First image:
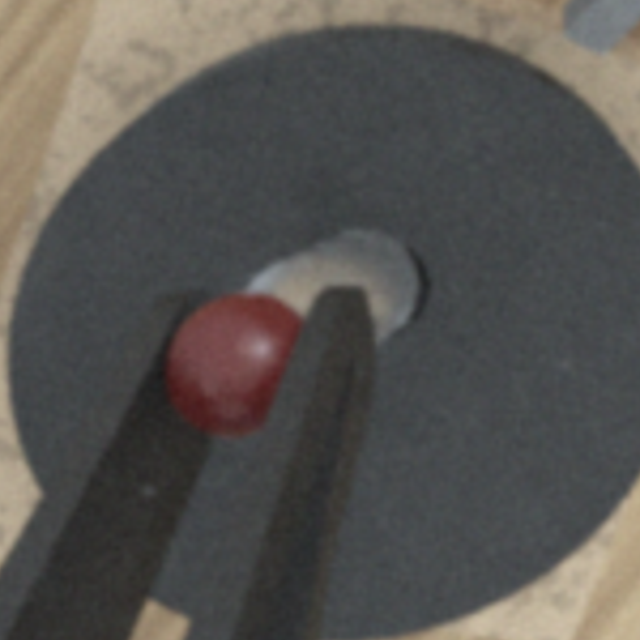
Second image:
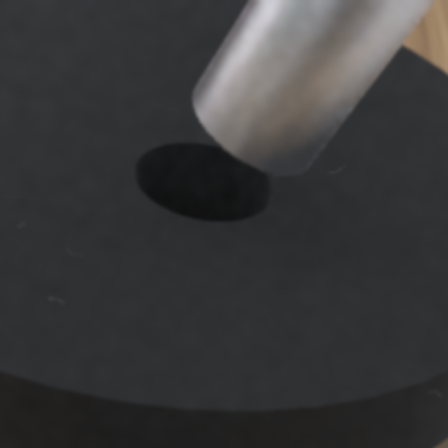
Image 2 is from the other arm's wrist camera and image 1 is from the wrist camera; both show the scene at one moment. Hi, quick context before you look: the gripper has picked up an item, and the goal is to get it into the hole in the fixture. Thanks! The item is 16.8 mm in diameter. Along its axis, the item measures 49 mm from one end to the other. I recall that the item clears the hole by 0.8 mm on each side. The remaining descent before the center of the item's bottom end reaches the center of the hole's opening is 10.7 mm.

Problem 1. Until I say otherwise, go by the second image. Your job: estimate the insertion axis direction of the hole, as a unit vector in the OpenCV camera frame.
[-0.12, 0.68, 0.72]

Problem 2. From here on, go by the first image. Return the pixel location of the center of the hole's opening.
[373, 289]

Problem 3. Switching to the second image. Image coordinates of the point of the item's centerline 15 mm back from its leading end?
[322, 26]

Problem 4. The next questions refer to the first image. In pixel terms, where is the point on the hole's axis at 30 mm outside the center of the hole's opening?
[360, 384]

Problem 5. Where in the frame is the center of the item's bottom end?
[364, 284]

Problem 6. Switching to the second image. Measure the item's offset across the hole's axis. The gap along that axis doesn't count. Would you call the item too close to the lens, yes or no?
Yes

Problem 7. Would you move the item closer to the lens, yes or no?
No

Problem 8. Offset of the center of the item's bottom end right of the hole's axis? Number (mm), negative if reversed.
4.3

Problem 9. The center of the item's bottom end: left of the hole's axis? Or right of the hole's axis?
Right

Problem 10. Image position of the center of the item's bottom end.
[250, 129]

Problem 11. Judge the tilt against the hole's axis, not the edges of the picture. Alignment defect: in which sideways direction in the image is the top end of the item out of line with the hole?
Right

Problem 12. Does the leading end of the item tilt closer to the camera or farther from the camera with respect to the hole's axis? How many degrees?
Farther, 1°

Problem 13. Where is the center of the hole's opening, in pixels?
[203, 180]

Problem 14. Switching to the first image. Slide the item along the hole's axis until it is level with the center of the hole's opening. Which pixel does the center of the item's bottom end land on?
[368, 256]

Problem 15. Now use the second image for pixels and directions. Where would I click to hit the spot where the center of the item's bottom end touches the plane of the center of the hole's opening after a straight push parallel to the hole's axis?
[232, 203]

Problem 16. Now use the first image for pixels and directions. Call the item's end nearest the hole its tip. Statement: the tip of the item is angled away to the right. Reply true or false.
true

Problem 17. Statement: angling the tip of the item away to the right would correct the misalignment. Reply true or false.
false

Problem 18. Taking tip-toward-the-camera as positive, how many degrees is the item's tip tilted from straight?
-11 degrees

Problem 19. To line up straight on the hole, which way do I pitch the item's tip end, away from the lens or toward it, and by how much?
Toward the lens, 11°
